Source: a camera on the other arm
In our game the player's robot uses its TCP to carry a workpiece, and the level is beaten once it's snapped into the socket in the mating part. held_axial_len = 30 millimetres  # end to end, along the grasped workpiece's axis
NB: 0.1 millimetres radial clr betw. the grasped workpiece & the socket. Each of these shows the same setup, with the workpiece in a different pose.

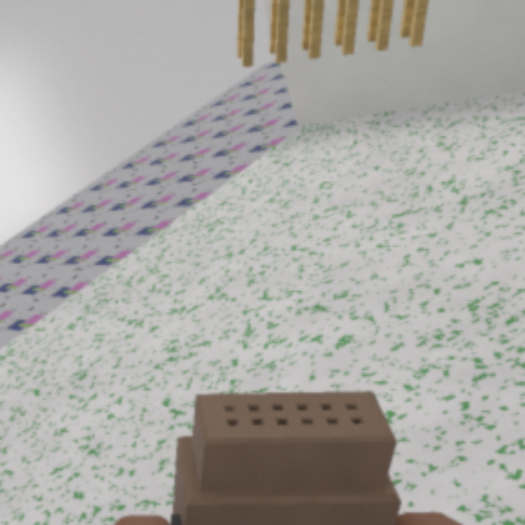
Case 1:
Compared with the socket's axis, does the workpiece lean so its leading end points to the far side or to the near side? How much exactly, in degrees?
far side, 3.9°
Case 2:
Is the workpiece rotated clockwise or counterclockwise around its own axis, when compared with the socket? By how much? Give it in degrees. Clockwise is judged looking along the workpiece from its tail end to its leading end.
counterclockwise, 0.4°

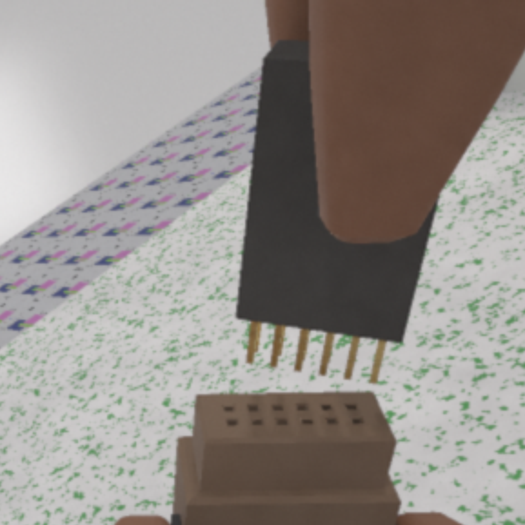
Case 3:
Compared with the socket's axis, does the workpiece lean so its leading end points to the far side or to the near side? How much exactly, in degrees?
0.0°
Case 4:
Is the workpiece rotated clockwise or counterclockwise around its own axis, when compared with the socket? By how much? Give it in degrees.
clockwise, 20.0°
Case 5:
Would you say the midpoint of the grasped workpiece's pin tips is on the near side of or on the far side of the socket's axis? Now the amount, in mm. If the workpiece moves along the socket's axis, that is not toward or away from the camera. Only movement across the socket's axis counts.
far side, 5.3 mm

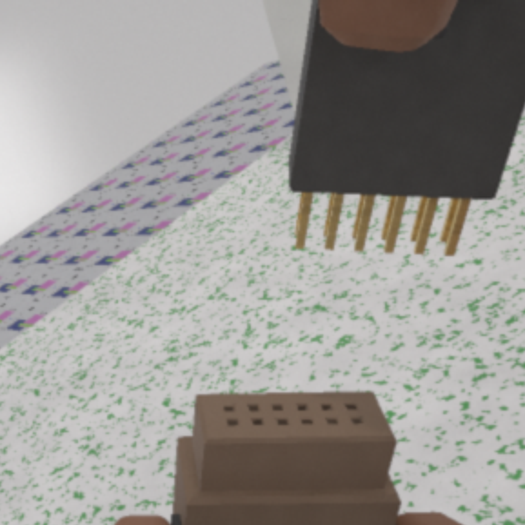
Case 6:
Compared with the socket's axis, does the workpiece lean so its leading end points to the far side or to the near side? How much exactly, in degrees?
far side, 2.8°
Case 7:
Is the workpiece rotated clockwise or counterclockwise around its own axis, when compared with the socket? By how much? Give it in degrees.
clockwise, 9.1°

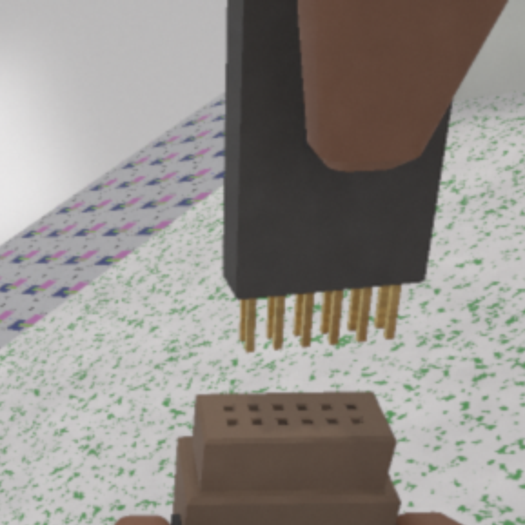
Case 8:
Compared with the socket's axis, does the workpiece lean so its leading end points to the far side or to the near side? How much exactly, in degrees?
near side, 4.9°
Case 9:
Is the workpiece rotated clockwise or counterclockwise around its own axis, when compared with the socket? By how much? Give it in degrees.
counterclockwise, 3.4°
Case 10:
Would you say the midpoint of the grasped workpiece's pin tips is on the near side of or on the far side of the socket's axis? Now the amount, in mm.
near side, 3.3 mm

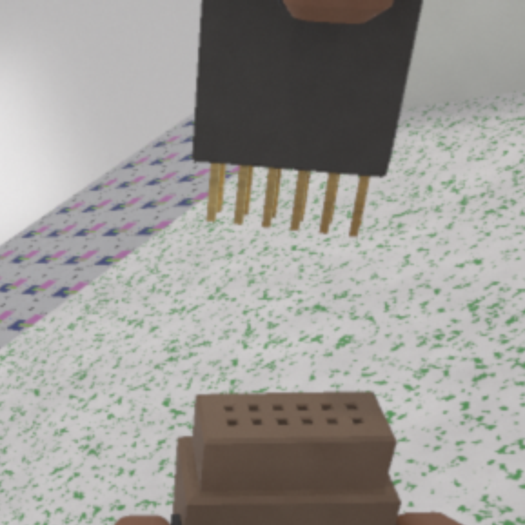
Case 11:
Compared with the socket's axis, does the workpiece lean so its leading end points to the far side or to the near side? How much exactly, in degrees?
near side, 1.6°
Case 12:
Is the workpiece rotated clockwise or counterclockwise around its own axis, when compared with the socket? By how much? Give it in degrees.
clockwise, 20.1°
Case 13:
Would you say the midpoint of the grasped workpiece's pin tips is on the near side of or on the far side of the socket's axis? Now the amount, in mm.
far side, 1.5 mm
